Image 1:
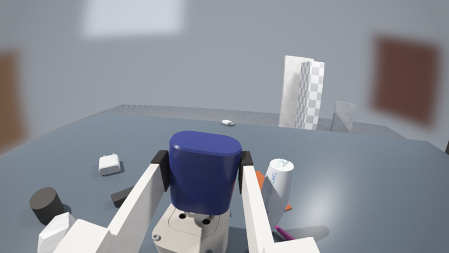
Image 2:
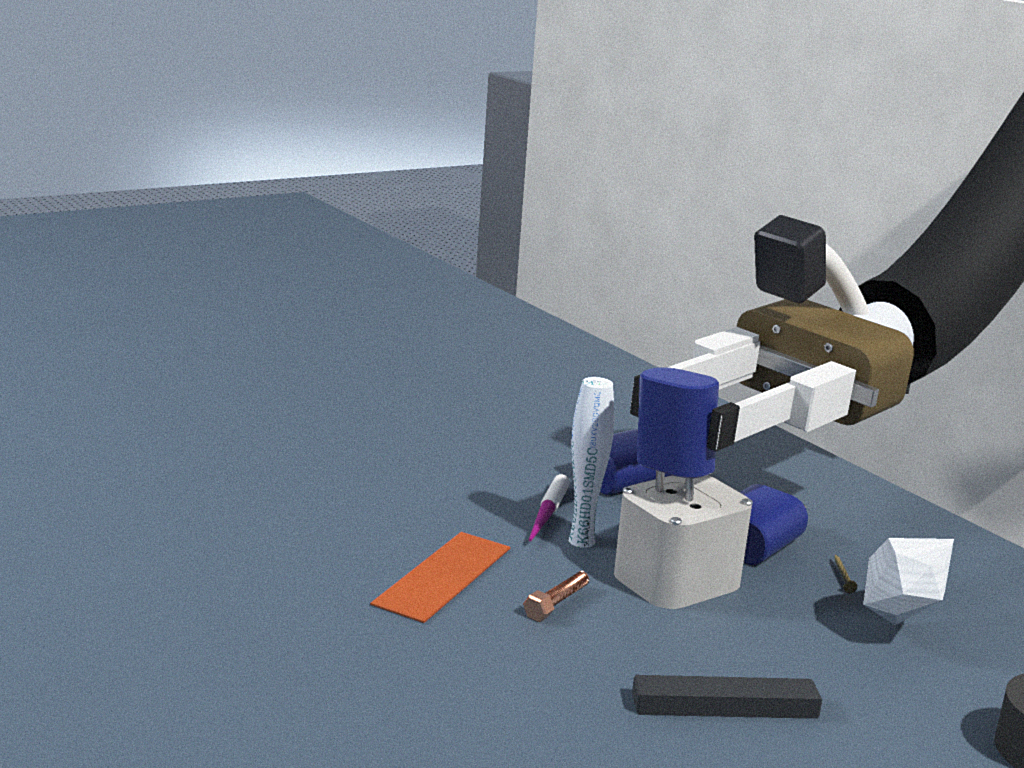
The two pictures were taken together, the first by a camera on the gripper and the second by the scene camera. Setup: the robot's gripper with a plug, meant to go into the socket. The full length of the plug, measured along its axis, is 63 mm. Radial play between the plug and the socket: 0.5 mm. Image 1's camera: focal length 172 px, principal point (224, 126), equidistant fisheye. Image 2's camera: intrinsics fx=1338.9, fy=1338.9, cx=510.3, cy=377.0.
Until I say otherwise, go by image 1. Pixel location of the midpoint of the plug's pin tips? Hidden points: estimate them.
(199, 215)

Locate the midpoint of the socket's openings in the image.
(194, 218)

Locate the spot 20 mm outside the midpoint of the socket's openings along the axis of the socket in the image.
(192, 200)

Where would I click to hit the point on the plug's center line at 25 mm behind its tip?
(201, 191)

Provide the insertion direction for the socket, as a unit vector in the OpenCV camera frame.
[-0.03, 0.95, 0.32]

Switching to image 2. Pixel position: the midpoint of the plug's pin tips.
(674, 495)

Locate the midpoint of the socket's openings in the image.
(683, 498)

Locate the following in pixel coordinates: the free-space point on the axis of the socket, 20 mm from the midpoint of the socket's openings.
(687, 463)

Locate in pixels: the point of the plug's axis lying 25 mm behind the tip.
(676, 449)

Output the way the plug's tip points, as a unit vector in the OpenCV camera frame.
[-0.01, 0.96, 0.26]

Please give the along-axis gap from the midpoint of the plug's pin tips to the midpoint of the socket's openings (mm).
1.4

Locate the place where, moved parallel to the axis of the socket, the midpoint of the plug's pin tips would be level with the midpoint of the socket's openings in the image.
(673, 497)

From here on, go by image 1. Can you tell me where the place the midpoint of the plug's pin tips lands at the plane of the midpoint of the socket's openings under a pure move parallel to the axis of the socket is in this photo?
(199, 216)

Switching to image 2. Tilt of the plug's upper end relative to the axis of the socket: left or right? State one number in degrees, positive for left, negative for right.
4

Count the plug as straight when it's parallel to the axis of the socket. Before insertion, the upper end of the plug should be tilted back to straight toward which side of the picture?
Right

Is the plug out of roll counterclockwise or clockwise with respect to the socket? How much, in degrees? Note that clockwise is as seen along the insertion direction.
12° counterclockwise

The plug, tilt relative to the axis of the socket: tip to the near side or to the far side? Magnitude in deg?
5° to the near side

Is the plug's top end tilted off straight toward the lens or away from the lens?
Away from the lens, 5 degrees.

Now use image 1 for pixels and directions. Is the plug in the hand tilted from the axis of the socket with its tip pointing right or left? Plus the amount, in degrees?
6° left
